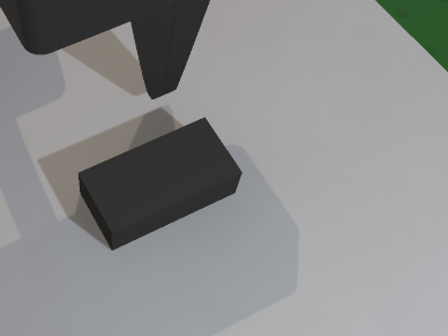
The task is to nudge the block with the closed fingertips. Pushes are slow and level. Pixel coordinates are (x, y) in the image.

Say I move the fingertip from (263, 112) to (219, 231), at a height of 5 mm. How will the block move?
It slides, and turns clockwise by about 35° (seen from above).
